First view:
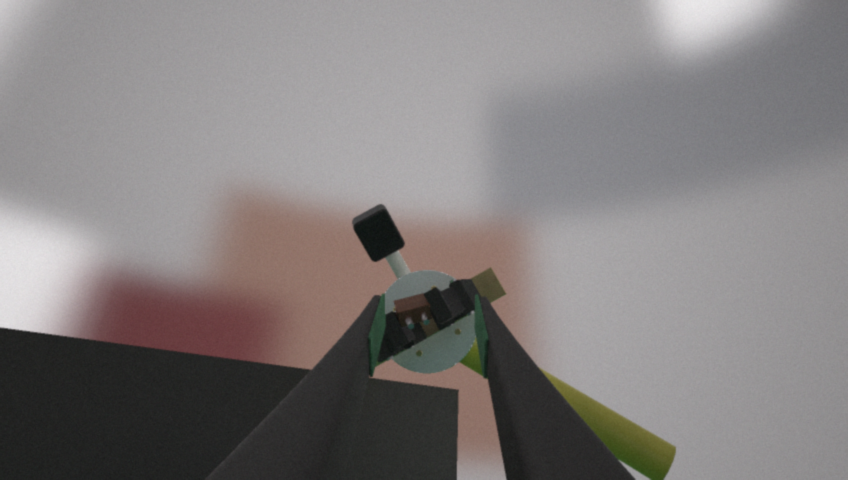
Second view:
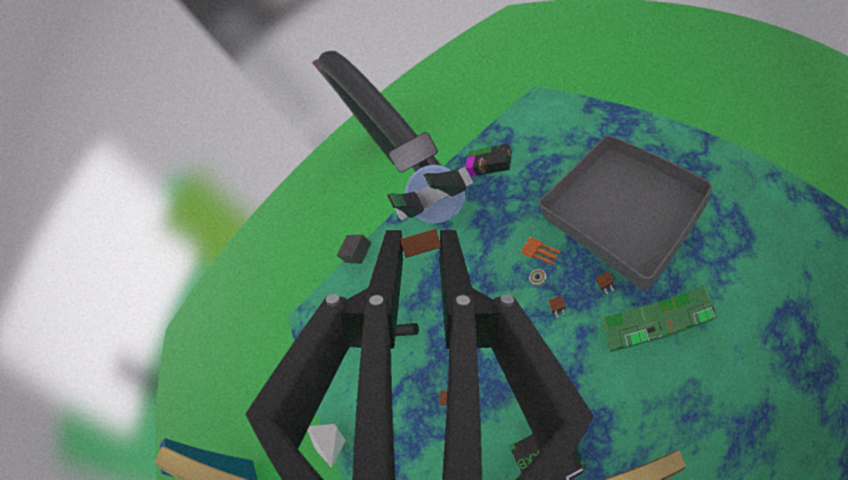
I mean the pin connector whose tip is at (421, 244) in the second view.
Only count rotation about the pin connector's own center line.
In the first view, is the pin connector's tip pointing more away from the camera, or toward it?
Toward

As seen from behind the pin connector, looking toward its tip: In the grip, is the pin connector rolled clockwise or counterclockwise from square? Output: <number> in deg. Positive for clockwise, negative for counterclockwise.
-16.2
